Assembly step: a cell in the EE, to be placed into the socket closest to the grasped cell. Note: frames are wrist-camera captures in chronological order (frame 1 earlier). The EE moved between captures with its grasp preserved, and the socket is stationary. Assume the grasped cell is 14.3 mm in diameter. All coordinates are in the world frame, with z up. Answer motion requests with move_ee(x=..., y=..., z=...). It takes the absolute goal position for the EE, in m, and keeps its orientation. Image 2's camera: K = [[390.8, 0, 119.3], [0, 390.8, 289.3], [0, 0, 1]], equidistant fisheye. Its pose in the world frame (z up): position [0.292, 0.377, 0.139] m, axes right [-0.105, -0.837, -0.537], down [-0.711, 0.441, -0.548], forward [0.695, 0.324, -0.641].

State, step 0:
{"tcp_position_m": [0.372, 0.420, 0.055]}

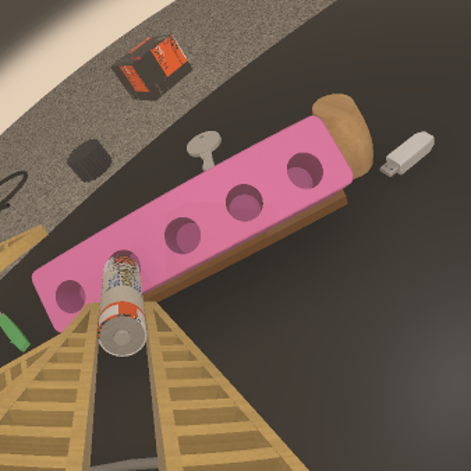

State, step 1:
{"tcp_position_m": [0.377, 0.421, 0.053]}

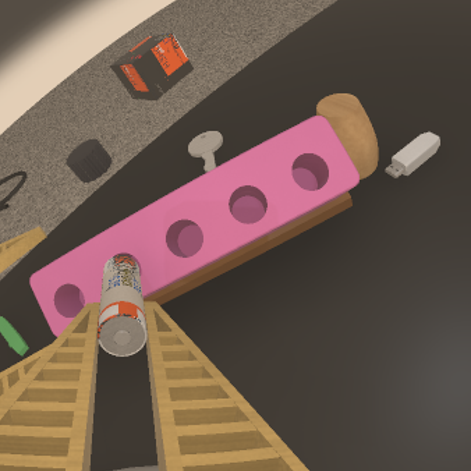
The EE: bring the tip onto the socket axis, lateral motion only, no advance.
move_ee(x=0.377, y=0.421, z=0.053)
